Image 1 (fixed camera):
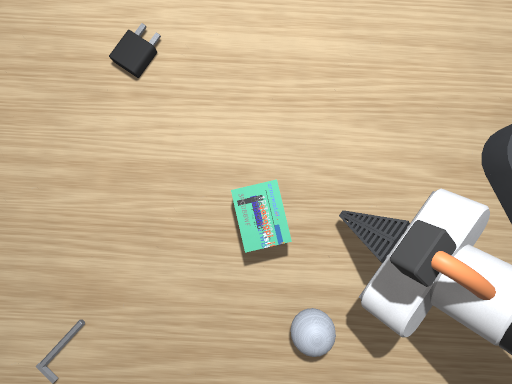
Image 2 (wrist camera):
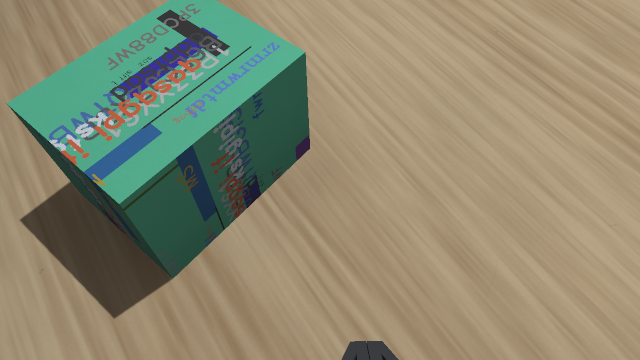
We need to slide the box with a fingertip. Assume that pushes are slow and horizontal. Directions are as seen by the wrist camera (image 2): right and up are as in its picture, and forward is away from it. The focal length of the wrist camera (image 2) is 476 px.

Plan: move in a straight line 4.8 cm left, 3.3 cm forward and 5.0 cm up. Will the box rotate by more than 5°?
No.

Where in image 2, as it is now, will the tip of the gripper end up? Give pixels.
(203, 157)

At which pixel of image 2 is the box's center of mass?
(182, 129)

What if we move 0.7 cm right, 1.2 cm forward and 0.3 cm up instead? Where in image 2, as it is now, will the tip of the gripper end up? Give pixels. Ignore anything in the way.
(386, 326)

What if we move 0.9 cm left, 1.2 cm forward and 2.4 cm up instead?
(329, 246)

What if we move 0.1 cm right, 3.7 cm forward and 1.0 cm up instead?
(357, 282)

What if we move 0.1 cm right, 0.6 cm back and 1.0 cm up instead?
(373, 321)

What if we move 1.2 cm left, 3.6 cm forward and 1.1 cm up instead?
(318, 279)

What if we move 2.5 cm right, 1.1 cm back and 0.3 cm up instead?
(483, 358)
